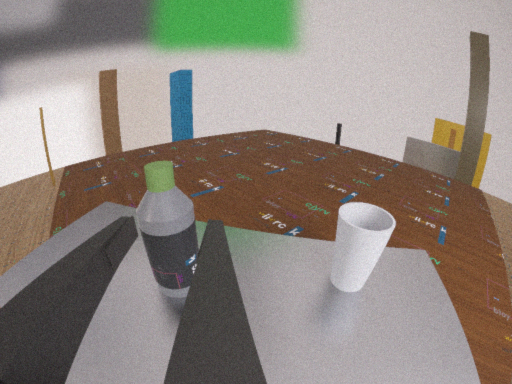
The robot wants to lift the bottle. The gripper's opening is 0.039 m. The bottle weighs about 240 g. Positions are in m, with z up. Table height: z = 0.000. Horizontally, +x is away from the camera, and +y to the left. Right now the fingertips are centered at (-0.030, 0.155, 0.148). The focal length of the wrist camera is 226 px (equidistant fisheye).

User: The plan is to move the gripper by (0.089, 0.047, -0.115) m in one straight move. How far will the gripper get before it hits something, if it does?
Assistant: About 0.129 m
